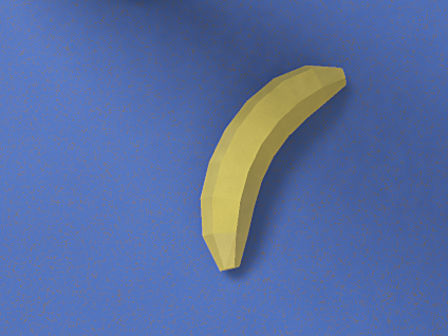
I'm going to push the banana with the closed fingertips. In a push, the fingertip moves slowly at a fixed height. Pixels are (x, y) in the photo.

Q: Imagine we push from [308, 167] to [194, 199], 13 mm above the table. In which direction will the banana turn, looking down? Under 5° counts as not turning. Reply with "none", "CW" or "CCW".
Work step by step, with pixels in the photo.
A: In the photo, it goes mostly left.
The center of mass is at [258, 148].
The push's line passes below the center of mass.
Pushing left, below the center of mass, turns it clockwise.
Answer: CW
